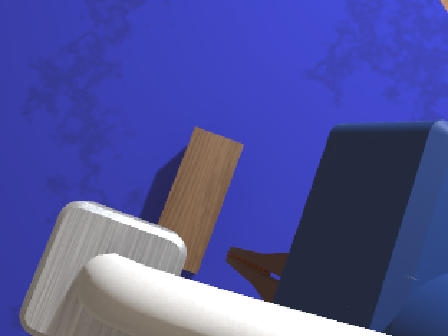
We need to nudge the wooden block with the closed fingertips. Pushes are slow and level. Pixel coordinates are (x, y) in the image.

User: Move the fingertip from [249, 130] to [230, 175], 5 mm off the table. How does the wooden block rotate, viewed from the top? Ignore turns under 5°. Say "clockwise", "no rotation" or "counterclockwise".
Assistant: clockwise
